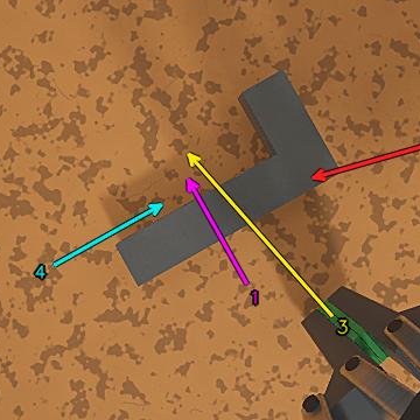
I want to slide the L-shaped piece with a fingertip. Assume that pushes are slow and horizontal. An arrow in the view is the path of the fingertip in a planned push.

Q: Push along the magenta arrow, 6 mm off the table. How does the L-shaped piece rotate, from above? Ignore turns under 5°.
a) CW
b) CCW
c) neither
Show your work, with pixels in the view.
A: The push goes from (246, 283) to (188, 180).
In the view, it goes mostly up.
The center of mass is at (238, 185).
The push's line passes left of the center of mass.
Pushing up, left of the center of mass, turns it clockwise.
Answer: a
